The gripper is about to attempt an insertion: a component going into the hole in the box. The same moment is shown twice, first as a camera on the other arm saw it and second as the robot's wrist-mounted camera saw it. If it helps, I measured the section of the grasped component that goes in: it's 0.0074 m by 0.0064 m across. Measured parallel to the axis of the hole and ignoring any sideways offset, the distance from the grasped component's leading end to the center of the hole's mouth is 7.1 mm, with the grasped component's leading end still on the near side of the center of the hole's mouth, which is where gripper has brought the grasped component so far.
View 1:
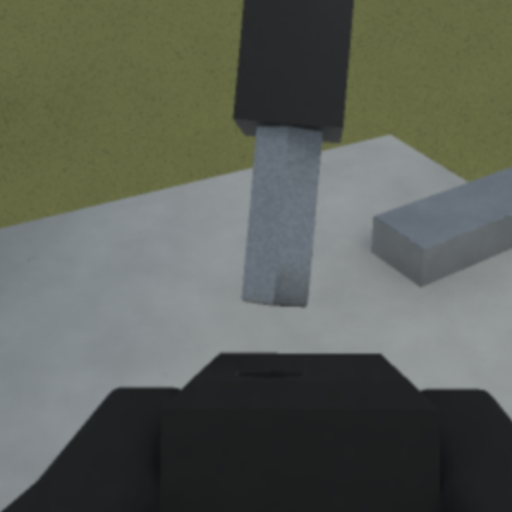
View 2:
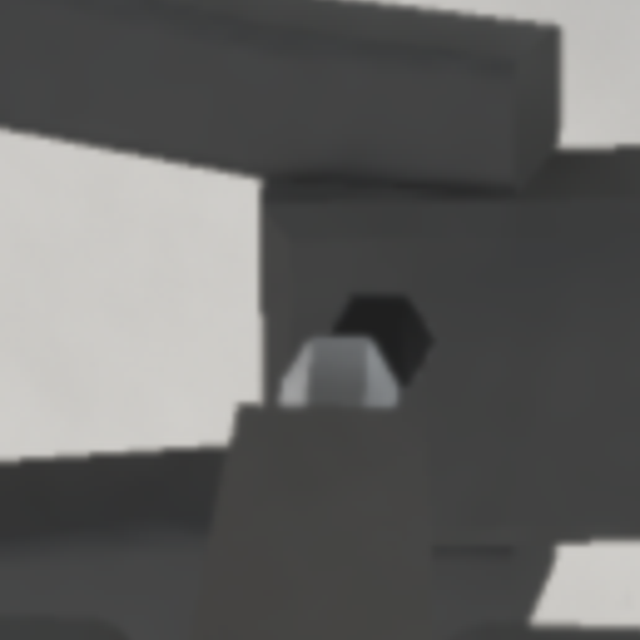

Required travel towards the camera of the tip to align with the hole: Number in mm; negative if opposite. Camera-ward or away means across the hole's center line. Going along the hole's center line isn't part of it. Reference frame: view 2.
0

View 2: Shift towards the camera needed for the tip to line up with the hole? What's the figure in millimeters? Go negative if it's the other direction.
0

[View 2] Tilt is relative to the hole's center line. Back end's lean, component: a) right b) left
b

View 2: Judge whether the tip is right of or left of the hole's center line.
left

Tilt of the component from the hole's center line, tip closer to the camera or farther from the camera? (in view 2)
closer

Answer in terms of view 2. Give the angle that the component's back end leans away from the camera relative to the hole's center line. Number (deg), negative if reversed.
5
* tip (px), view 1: (275, 303)
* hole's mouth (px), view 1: (270, 373)
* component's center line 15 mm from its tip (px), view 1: (288, 152)
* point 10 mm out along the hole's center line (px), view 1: (271, 274)
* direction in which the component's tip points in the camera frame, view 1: [-0.09, 1.00, -0.05]
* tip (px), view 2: (339, 380)
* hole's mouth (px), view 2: (380, 343)
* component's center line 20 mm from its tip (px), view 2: (329, 508)
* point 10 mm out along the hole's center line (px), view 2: (386, 384)
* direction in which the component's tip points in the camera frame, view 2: [0.05, -0.25, 0.97]
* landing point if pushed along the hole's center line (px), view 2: (338, 351)
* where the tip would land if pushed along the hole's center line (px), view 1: (274, 376)

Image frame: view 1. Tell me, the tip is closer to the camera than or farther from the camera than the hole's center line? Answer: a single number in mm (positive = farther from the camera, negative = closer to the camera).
-3

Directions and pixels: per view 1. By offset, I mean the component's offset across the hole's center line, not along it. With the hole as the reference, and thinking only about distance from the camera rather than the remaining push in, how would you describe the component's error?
Closer to the camera than the target
